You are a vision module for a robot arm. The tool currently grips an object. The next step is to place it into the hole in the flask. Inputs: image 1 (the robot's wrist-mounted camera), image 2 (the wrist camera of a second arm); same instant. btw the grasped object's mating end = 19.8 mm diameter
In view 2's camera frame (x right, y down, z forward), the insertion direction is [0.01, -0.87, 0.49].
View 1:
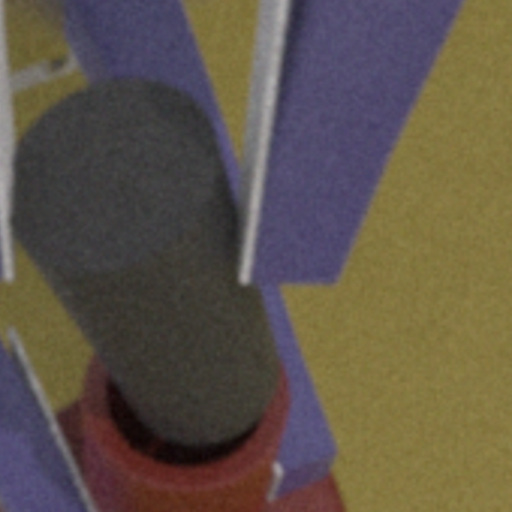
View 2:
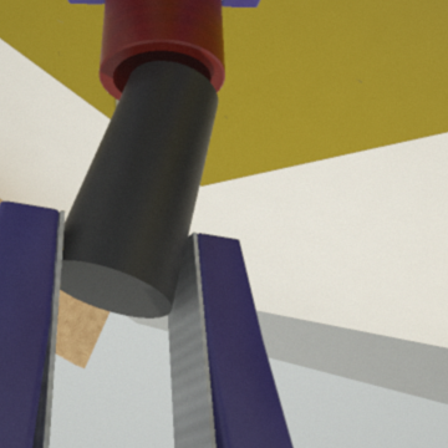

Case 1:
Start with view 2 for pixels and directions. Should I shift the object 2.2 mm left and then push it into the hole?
Not yet. Swing the object's rear end 14° right and 7° away from the camera, pivoting on its tip. Then make that move, and slide it straight in.
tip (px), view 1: (204, 373)
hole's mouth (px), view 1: (186, 393)
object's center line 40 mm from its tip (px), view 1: (112, 181)
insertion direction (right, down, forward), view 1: [0.01, 0.32, 0.95]
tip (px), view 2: (172, 93)
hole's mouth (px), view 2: (162, 80)
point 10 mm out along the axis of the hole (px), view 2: (161, 123)
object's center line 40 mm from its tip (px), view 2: (110, 282)
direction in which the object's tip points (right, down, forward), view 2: [0.26, -0.78, 0.58]
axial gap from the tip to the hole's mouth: 3.3 mm
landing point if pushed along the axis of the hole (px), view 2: (173, 80)
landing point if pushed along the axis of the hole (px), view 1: (202, 386)
